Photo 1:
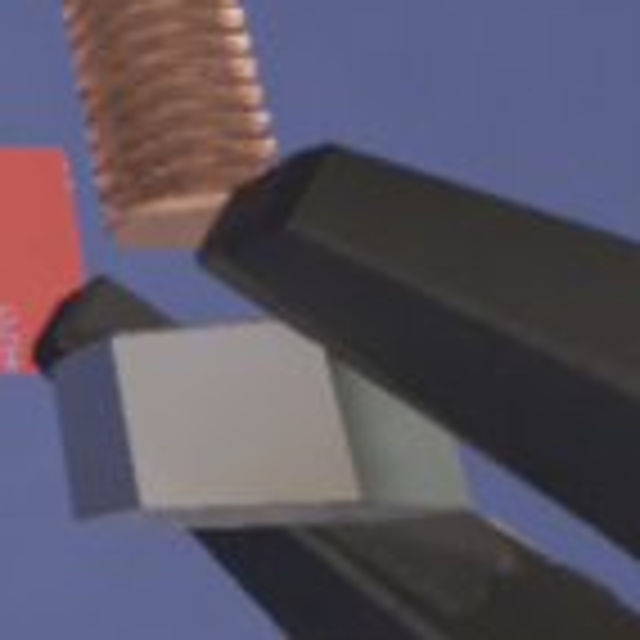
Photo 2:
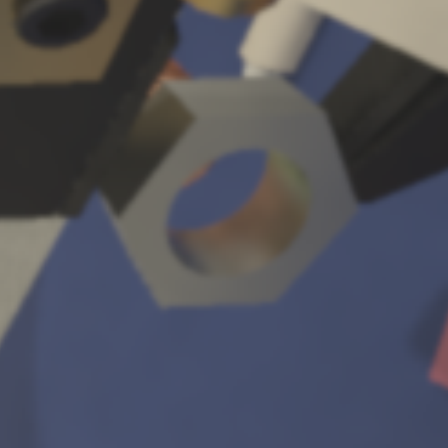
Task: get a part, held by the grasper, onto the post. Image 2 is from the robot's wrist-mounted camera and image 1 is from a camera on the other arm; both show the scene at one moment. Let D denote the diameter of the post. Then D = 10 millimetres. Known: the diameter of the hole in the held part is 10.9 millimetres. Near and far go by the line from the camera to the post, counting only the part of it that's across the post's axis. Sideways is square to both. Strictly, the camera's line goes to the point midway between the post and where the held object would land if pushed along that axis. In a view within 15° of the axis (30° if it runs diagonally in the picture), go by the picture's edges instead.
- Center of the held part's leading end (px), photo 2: (200, 171)
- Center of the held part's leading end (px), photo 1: (224, 349)
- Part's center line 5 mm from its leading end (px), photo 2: (221, 196)
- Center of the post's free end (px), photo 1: (196, 228)
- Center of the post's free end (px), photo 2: (172, 143)
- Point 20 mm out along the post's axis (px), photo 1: (280, 617)
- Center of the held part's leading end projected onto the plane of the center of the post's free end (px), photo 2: (173, 141)
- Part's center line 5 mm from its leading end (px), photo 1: (245, 445)
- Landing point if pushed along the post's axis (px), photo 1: (198, 228)
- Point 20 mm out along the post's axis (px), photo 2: (261, 245)
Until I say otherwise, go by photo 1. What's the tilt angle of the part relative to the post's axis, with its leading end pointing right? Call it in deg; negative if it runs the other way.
0
